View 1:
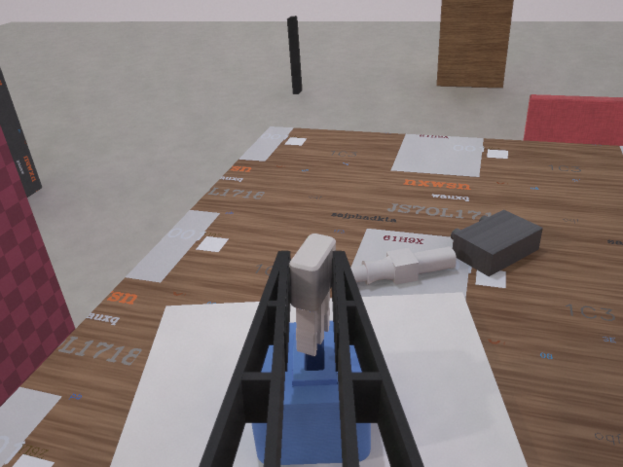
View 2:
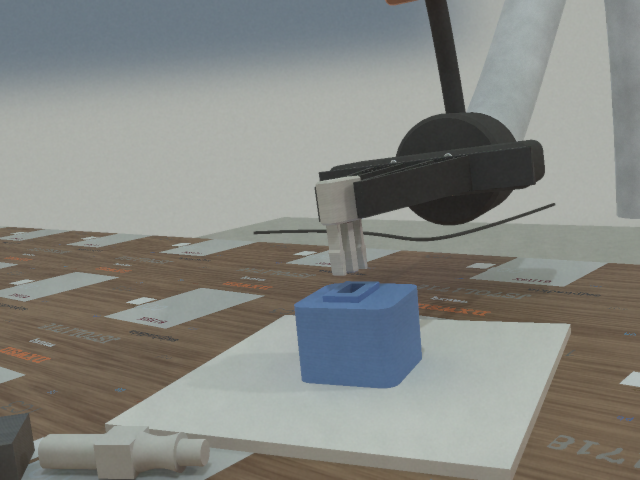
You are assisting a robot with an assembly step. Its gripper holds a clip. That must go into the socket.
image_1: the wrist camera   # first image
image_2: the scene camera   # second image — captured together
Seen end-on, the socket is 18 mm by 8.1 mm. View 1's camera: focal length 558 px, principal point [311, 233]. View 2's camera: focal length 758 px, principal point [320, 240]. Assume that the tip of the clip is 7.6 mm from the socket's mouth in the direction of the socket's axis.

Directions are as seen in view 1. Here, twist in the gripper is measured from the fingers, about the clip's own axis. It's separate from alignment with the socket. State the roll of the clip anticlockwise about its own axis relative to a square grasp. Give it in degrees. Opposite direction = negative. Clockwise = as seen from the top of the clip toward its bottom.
-21

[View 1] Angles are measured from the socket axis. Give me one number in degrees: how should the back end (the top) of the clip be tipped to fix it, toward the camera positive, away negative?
-2°

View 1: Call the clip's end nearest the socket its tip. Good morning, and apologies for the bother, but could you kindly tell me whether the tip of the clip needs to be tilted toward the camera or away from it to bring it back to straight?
Toward

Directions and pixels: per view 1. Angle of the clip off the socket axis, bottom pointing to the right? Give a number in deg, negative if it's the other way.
-3

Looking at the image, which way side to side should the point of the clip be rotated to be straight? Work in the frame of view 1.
Right

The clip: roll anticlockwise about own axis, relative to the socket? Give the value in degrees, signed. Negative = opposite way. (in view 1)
-21

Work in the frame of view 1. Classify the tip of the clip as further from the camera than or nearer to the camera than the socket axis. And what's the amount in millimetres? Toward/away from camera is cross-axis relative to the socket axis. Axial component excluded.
nearer, 0.2 mm
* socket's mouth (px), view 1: [314, 353]
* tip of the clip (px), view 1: [313, 339]
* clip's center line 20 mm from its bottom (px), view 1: [313, 300]
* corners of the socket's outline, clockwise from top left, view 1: [304, 338], [324, 337], [324, 370], [303, 371]
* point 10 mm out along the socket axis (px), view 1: [312, 335]
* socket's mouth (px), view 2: [351, 288]
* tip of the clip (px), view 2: [350, 271]
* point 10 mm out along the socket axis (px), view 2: [349, 266]
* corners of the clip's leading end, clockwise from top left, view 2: [332, 275], [356, 268], [367, 268], [344, 275]
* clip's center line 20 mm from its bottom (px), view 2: [344, 228]
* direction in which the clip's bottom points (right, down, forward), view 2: [0.13, 0.98, 0.12]
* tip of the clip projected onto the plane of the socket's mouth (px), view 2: [351, 287]
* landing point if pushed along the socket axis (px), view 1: [314, 354]

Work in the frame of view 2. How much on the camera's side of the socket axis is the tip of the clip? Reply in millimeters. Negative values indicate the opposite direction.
-0.2
